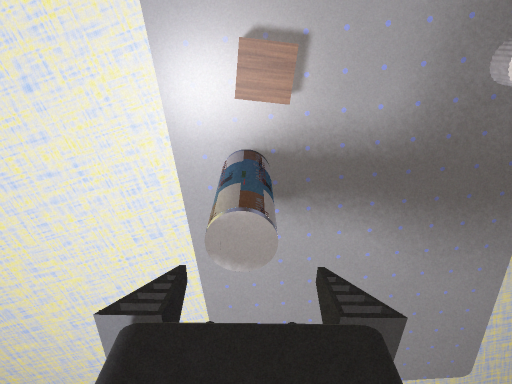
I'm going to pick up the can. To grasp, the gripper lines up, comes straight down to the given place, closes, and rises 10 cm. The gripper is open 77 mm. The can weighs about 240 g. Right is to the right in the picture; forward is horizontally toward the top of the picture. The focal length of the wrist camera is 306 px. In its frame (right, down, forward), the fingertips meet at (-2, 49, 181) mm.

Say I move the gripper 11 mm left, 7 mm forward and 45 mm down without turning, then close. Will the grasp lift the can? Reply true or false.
true

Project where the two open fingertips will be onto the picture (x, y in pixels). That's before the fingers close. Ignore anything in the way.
(183, 223) and (291, 224)

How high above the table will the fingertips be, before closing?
129 mm

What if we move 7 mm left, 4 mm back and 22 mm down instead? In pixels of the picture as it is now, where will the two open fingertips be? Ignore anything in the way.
(184, 255) and (300, 256)

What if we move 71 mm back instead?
(197, 353) and (307, 354)
